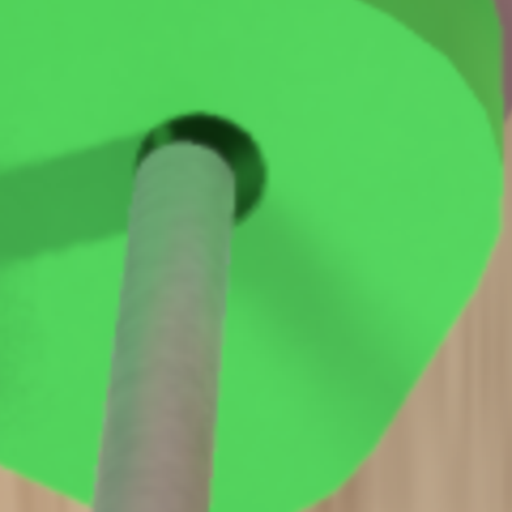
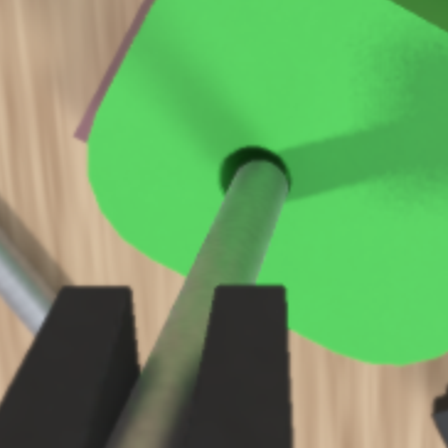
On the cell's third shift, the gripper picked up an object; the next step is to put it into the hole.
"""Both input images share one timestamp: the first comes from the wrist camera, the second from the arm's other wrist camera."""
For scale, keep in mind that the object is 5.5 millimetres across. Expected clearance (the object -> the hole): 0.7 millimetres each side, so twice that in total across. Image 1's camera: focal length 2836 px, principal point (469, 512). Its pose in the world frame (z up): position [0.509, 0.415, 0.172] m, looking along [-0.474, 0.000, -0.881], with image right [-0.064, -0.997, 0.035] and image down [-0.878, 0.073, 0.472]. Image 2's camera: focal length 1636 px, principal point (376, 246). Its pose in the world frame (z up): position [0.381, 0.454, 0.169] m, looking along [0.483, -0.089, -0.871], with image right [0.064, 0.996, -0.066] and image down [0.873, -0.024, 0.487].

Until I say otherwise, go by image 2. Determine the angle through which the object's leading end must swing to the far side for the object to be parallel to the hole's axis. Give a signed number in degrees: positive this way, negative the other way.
-6
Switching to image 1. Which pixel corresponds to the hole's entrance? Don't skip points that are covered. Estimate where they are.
(201, 173)
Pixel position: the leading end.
(185, 186)
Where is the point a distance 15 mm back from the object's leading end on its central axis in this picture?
(168, 346)
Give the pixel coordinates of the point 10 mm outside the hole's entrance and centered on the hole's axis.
(185, 255)
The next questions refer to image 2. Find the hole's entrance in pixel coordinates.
(254, 179)
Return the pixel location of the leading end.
(260, 187)
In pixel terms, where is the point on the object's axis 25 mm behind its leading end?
(224, 273)
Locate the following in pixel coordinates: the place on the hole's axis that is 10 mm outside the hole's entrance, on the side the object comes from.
(244, 221)
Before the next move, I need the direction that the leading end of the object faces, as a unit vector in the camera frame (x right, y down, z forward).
[0.05, -0.32, 0.95]
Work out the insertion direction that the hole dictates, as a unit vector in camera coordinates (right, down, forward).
[0.03, -0.43, 0.90]
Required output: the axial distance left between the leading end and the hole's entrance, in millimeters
1.8
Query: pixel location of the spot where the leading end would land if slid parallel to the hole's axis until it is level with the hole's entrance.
(261, 180)
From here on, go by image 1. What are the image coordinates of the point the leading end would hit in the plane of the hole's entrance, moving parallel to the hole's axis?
(188, 171)
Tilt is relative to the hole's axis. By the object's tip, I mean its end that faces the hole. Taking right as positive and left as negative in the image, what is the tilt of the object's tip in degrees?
-3°
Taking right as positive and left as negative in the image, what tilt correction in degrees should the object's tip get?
3°
